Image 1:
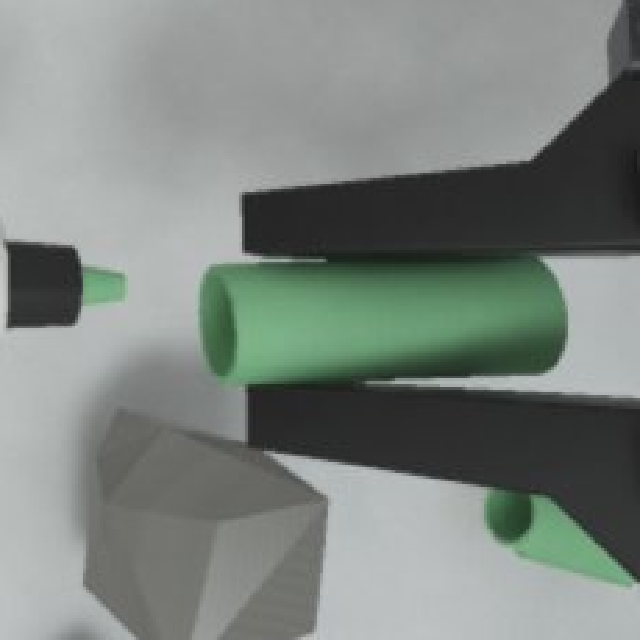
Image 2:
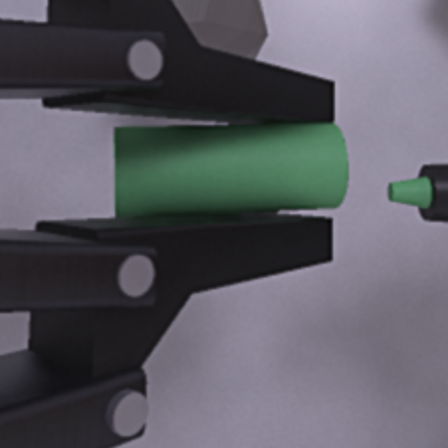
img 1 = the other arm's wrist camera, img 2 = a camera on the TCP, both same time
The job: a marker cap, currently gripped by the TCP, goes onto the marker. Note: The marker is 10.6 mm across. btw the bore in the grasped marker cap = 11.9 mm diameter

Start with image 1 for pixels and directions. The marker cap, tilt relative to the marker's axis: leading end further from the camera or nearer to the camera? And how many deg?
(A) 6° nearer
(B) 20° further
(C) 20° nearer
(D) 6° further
D
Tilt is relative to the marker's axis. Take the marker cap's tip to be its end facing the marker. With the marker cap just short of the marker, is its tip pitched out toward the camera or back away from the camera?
Back away from the camera
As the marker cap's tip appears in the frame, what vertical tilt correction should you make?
Tip tilted up
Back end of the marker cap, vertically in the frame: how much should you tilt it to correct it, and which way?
3°, down
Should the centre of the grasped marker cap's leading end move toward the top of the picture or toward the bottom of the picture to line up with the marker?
up
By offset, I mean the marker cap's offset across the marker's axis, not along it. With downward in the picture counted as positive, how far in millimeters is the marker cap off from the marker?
+4 mm
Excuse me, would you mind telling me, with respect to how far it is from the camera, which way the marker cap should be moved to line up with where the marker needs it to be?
Farther from the camera
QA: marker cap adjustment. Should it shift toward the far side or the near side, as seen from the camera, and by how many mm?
Far side, 3 mm
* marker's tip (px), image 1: [122, 286]
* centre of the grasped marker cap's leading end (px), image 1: [216, 324]
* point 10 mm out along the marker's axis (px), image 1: [204, 287]
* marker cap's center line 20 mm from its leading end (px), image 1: [392, 318]
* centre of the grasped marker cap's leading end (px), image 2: [334, 165]
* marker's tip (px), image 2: [390, 191]
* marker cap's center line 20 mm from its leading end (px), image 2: [213, 169]
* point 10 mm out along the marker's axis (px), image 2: [332, 190]
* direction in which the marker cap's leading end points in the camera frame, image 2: [0.97, -0.01, 0.24]
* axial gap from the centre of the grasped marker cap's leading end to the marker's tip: 10 mm
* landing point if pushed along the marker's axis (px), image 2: [395, 166]
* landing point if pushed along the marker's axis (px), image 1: [130, 323]
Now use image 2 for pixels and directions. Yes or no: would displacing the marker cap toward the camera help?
No
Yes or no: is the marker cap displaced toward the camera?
Yes
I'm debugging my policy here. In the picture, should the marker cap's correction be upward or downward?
Downward
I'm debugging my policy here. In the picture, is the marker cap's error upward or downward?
Upward
